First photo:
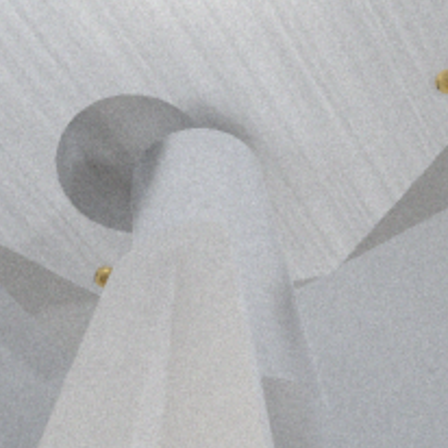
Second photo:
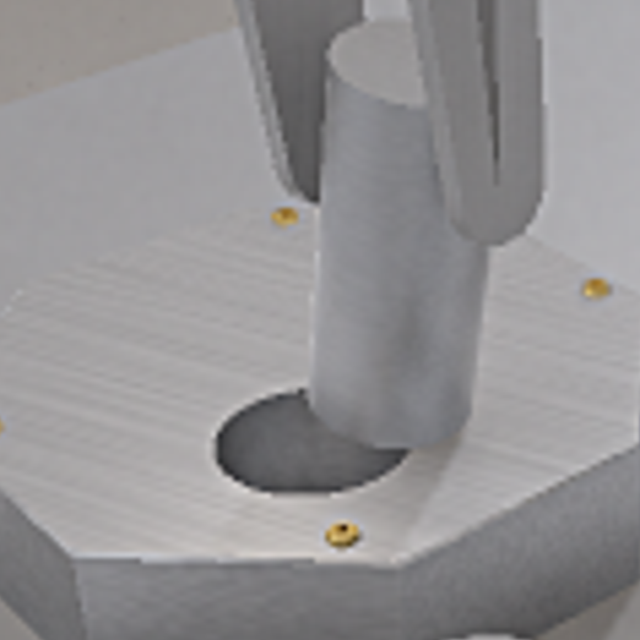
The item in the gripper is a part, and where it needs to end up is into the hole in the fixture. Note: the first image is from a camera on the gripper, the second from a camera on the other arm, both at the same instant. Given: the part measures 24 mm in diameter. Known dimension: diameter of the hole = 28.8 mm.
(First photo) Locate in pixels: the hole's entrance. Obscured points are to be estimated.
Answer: (134, 166)
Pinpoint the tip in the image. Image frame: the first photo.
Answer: (197, 183)
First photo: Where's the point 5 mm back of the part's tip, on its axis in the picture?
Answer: (199, 200)
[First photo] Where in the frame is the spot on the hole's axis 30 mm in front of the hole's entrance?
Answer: (120, 254)
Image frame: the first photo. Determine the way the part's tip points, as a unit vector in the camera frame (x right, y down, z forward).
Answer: [-0.15, -0.57, 0.81]
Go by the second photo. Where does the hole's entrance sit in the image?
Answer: (314, 439)
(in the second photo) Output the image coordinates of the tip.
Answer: (390, 396)
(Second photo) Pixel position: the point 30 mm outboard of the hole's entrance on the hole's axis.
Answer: (295, 250)
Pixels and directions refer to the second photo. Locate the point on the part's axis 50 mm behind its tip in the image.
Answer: (420, 85)
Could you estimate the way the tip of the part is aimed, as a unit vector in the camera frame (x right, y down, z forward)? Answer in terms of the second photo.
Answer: [-0.14, 0.78, 0.61]
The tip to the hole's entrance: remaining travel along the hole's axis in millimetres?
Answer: 4.2 mm
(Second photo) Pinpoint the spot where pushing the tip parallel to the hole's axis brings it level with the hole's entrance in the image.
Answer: (392, 421)
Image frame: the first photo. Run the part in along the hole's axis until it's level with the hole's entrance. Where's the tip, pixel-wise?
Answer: (196, 173)
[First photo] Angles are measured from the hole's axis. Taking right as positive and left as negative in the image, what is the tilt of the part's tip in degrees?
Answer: -5°
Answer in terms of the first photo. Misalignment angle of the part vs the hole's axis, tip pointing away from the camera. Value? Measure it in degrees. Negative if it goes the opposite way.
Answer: -9
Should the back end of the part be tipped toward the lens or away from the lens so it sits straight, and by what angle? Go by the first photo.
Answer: Toward the lens, 9°
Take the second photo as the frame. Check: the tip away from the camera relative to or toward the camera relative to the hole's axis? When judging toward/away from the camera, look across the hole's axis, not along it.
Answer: Away
